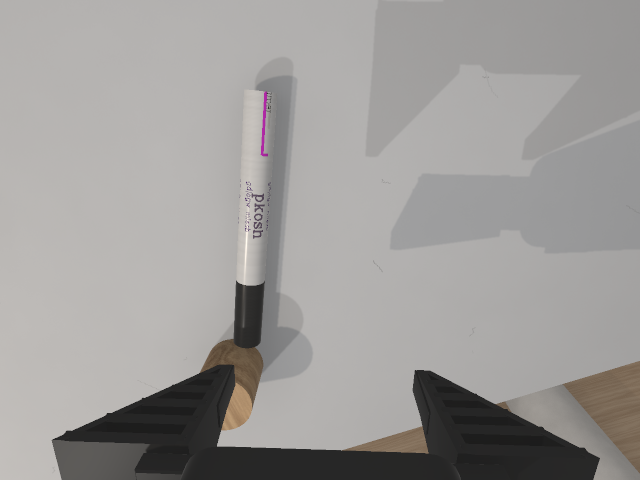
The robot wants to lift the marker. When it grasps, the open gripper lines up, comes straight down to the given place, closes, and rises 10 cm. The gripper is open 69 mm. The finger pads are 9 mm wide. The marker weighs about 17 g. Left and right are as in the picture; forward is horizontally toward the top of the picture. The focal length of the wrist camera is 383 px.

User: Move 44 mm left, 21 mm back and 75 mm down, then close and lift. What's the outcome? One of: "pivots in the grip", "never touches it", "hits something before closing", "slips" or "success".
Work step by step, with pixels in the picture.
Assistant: Open fingertips: (192, 322) and (308, 325)
Their height above the table: 7 mm
Way in: clear.
The fingers overlap it by 9 mm from their tips.
Width at the pads: 16 mm
Once gripped, the pads press on it head-on.
Weight: about 17 g
Center of mass: (253, 229), 59 mm horizontally from the middle of where it's gripped
The pads can hold that.
Answer: success

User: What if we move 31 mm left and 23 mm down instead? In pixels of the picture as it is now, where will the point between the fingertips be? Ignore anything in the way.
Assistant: (255, 342)

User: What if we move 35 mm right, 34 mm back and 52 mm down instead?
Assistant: (389, 368)

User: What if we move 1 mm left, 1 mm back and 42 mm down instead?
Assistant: (322, 323)

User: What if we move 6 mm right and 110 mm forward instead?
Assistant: (344, 65)
